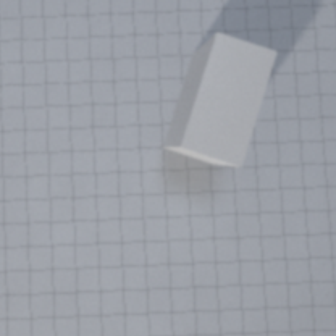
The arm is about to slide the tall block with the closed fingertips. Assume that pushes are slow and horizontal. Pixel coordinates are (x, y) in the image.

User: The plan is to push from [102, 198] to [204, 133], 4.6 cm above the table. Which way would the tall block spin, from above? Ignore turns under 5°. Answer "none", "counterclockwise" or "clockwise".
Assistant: counterclockwise
